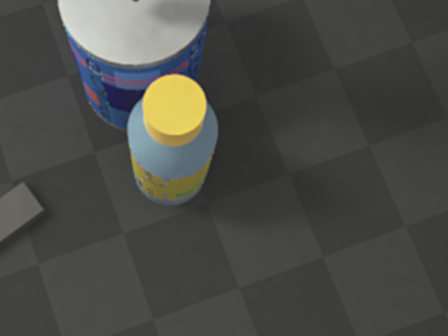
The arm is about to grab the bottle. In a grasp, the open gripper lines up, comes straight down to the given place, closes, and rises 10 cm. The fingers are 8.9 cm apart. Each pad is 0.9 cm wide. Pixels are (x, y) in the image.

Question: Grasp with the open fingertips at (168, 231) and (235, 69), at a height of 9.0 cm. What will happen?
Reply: It slips out as the fingers close.
